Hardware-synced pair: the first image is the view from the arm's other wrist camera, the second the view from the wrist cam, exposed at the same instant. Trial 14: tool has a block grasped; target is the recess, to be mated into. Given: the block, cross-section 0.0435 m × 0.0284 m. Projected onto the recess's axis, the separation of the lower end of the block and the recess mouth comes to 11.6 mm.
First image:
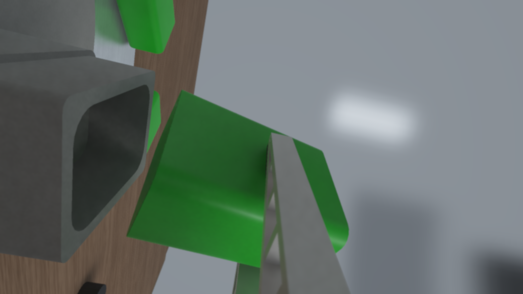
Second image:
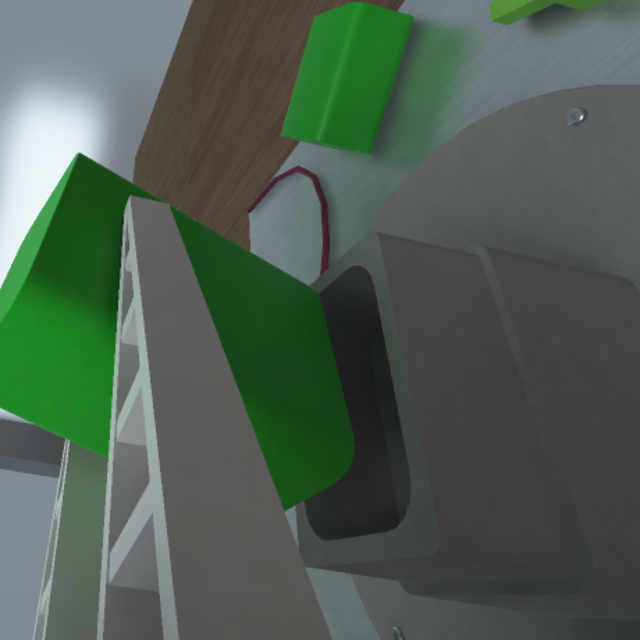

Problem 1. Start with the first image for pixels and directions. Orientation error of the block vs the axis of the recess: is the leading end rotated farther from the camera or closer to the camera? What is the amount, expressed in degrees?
closer, 16°
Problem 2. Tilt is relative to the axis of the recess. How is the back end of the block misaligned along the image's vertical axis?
Tilted down
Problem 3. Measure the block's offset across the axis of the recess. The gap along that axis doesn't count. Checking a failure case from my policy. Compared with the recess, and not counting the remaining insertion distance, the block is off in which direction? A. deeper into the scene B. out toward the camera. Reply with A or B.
B
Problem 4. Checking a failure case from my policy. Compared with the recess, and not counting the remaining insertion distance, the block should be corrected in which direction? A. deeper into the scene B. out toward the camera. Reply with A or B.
A
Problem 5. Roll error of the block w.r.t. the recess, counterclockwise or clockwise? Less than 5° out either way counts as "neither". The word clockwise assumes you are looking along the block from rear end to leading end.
counterclockwise
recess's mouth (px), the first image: (119, 147)
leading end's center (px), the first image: (156, 155)
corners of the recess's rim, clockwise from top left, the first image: (74, 112), (151, 81), (142, 164), (70, 244)
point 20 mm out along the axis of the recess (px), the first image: (185, 160)
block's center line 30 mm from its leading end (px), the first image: (245, 185)
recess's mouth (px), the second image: (337, 396)
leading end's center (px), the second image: (282, 395)
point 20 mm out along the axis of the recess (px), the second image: (242, 378)
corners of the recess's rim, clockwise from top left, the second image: (288, 319), (367, 251), (420, 526), (307, 544)
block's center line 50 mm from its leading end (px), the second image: (58, 276)
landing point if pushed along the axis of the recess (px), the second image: (337, 406)
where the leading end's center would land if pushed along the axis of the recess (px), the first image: (116, 147)
